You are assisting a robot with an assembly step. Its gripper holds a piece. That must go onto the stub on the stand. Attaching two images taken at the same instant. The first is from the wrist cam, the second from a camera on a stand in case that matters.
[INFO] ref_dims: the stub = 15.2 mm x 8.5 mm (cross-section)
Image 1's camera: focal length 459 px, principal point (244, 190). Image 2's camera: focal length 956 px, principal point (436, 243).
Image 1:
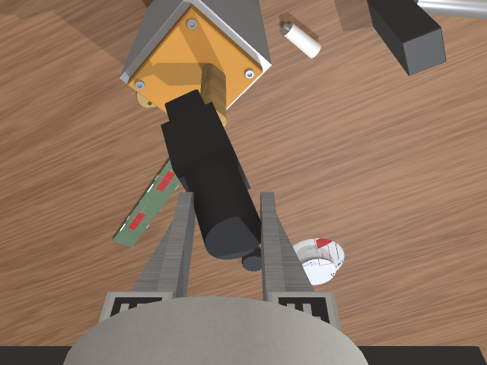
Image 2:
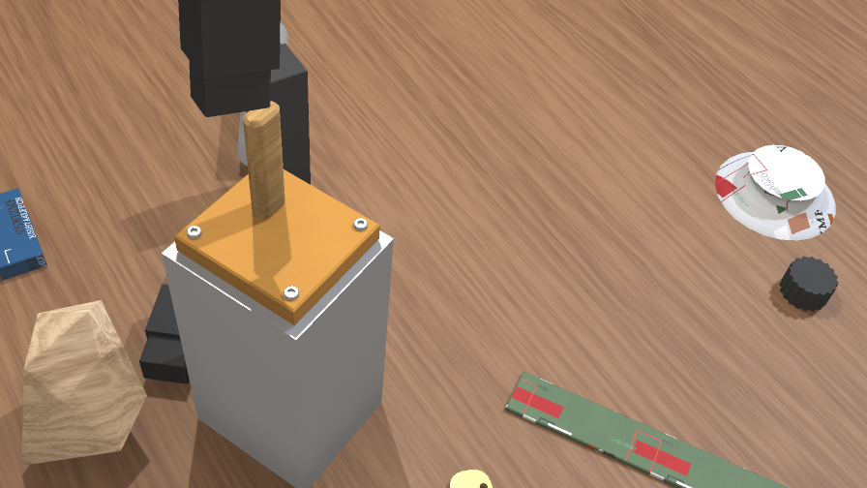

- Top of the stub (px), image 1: (212, 119)
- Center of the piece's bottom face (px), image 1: (190, 115)
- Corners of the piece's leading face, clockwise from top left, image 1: (163, 103), (197, 88), (215, 126), (184, 140)
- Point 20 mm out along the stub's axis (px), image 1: (212, 141)
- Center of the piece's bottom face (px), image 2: (230, 101)
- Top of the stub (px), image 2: (261, 111)
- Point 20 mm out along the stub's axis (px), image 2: (257, 67)
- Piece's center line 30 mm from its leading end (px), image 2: (229, 17)
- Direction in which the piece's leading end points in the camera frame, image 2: [-0.11, 0.81, 0.58]
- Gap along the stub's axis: 13.2 mm
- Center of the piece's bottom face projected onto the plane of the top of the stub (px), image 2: (233, 130)
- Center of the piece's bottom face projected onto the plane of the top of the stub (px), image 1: (192, 101)
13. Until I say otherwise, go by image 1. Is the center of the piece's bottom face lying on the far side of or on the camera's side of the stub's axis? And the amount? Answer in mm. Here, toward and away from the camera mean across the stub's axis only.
Camera's side, 8.6 mm
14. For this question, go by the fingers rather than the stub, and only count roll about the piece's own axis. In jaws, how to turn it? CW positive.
+18°
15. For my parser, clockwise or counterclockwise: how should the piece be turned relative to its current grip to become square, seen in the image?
clockwise
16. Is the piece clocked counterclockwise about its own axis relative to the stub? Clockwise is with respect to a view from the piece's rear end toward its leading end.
No
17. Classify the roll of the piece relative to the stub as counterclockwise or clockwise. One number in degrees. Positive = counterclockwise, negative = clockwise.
-28
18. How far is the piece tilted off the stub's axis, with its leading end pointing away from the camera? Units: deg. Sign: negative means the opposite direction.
-2
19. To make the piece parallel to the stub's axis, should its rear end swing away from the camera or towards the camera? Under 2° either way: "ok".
Towards
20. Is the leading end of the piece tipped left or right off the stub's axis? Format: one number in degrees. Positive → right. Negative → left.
-14
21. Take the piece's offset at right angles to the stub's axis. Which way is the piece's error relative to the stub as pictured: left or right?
Left
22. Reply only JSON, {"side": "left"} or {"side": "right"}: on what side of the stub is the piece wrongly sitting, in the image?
{"side": "left"}
